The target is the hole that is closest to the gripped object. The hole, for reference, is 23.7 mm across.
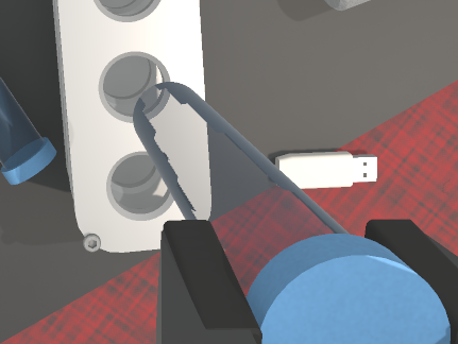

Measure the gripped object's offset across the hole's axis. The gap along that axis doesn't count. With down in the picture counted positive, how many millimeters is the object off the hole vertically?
-4.5 mm
